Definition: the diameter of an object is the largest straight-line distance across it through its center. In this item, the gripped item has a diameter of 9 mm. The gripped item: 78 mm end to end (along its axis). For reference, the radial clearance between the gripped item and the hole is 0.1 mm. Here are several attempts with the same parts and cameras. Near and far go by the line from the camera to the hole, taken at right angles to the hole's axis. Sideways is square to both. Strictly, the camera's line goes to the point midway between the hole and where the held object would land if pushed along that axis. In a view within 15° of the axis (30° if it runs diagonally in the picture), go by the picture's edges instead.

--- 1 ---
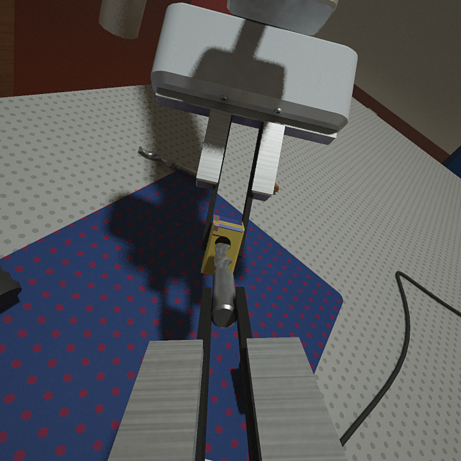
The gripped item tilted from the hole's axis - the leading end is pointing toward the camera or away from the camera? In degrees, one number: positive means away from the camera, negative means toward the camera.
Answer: 0
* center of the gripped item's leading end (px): [222, 246]
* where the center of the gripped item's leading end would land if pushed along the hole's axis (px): [222, 244]
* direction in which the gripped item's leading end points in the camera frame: [-0.02, -0.27, 0.96]

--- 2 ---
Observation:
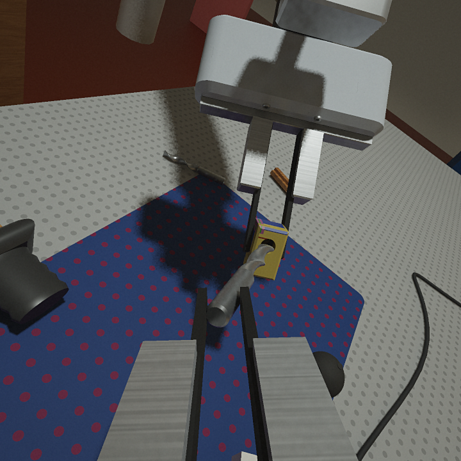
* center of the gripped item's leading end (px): [266, 247]
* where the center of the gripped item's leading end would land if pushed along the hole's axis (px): [262, 239]
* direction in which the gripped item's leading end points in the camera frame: [0.32, -0.26, 0.91]

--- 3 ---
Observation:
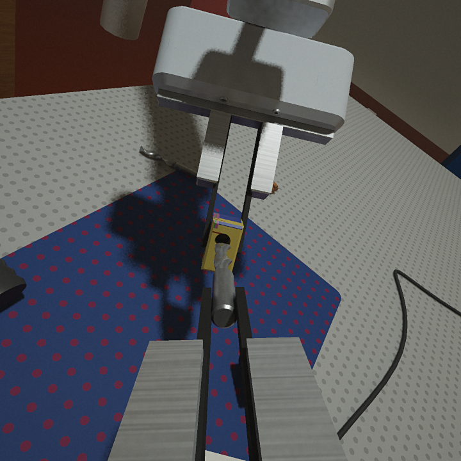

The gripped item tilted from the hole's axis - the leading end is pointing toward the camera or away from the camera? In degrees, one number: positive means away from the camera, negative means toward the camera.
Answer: 0
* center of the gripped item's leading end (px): [222, 246]
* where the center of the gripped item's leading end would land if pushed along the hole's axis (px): [222, 241]
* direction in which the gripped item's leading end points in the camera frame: [-0.02, -0.27, 0.96]
